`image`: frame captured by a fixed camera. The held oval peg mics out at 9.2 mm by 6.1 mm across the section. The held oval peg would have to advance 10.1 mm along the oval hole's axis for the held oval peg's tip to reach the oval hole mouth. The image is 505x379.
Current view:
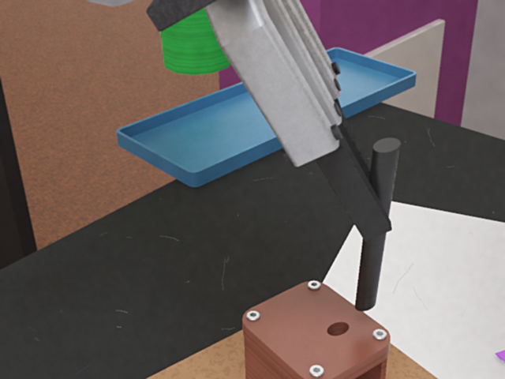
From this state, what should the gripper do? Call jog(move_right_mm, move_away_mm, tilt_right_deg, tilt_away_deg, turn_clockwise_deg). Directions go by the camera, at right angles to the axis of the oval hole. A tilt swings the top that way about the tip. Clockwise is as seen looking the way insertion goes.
jog(-10.0, -4.1, -2, 14, -11)
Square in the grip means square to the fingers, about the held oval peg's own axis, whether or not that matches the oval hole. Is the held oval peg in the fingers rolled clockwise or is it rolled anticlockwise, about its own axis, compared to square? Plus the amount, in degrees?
31 degrees anticlockwise
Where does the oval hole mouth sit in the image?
[338, 328]
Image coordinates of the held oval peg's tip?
[365, 304]
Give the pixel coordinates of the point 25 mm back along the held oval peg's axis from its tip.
[370, 263]
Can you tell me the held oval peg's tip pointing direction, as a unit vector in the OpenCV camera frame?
[0.03, 0.70, 0.72]
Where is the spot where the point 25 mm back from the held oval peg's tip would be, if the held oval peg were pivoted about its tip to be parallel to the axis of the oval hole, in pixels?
[369, 252]
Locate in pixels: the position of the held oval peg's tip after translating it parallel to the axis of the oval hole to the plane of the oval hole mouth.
[363, 324]
